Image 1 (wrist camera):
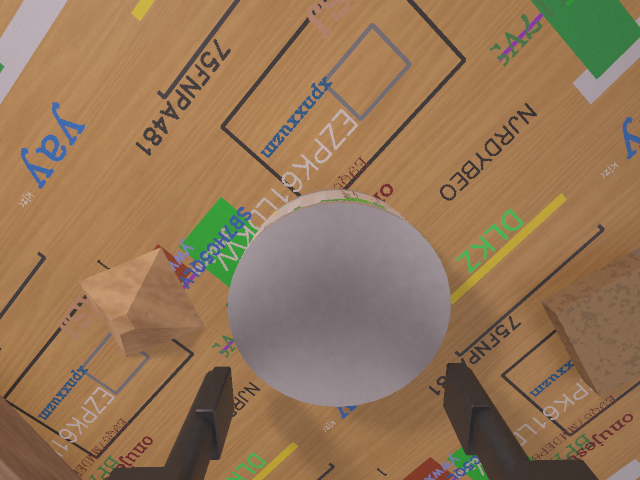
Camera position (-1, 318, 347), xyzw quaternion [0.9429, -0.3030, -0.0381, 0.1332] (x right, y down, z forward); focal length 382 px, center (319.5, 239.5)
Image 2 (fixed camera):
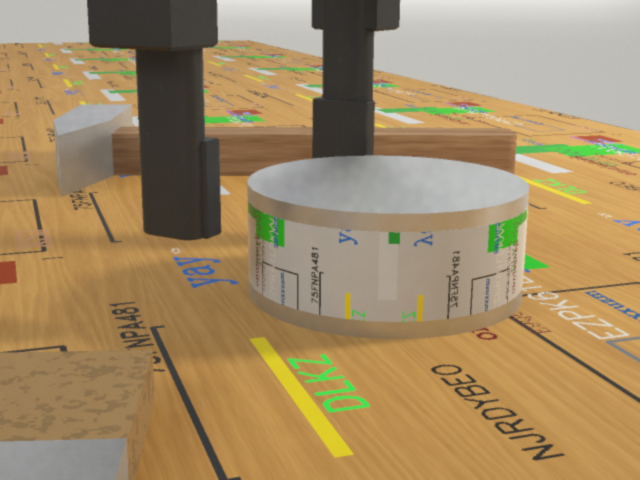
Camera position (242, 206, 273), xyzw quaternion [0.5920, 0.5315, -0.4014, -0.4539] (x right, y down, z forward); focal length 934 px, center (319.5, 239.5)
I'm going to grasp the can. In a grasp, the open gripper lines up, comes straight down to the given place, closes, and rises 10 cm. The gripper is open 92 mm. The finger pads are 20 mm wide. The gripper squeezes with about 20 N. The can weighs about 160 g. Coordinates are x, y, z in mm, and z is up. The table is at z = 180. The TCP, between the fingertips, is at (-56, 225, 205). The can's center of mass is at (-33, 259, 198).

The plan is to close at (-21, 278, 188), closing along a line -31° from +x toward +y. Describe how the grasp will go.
It's held firmly, and lifts cleanly.
